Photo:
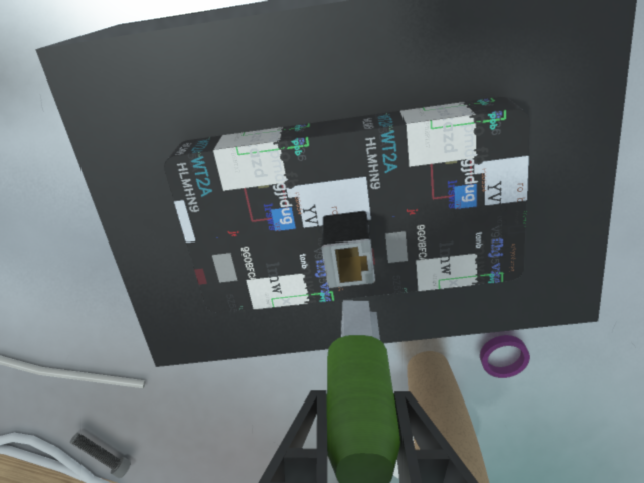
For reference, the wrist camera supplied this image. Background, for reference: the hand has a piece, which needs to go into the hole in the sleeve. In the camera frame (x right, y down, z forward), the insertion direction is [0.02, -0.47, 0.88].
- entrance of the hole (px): [348, 264]
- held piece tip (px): [354, 318]
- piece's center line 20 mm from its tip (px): [358, 371]
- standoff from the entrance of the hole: 23.7 mm
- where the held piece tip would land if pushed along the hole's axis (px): [351, 270]
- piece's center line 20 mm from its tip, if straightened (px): [358, 371]
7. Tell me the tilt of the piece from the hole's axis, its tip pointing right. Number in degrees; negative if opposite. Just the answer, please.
0
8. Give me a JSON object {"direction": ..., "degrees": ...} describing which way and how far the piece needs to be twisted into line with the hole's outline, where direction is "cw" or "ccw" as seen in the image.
{"direction": "ccw", "degrees": 9}
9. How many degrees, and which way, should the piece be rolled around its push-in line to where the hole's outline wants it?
9° counterclockwise.
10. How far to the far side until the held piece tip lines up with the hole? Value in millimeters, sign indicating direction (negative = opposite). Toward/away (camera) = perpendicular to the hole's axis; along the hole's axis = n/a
-2.1
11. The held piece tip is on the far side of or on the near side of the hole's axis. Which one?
far side
